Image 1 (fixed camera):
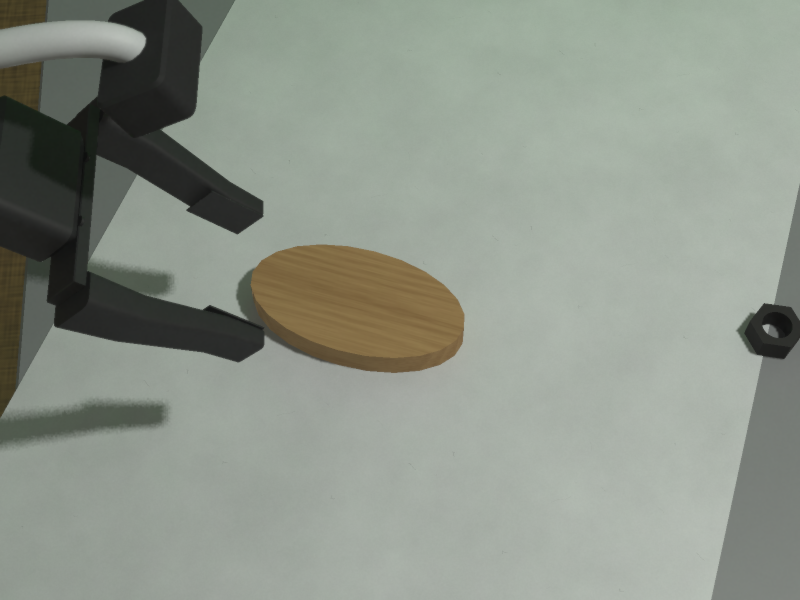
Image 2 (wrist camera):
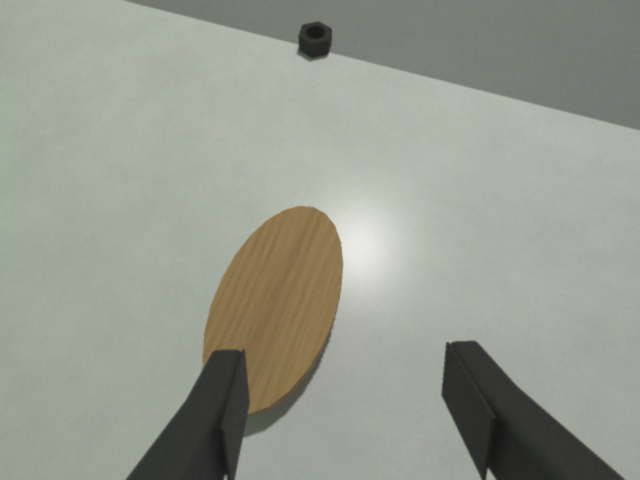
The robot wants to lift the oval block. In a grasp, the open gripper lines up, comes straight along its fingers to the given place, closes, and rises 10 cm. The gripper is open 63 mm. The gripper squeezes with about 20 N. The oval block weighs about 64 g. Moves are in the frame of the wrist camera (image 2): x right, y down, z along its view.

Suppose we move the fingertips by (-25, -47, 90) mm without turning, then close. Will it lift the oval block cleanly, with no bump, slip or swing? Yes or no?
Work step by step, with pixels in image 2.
Open fingertips: (233, 232) and (346, 229)
Their height above the table: 30 mm
Way in: clear.
Between the pads: nothing. They close 9 mm short of it.
Answer: No

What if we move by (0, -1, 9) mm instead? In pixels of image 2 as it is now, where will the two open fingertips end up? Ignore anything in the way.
(252, 363) and (434, 356)

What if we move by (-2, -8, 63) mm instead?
(267, 313) and (397, 309)
